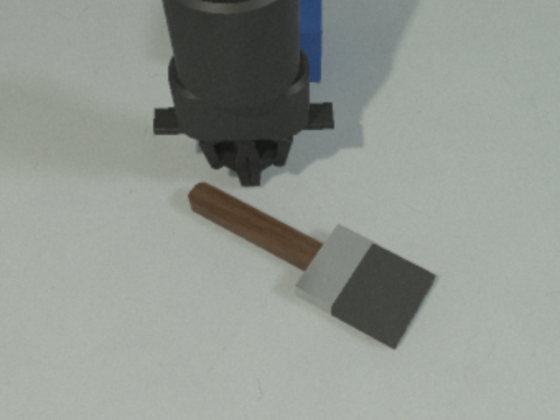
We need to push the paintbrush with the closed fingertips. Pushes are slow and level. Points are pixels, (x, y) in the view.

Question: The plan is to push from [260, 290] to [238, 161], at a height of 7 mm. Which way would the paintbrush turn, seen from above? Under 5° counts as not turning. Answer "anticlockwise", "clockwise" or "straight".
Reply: clockwise
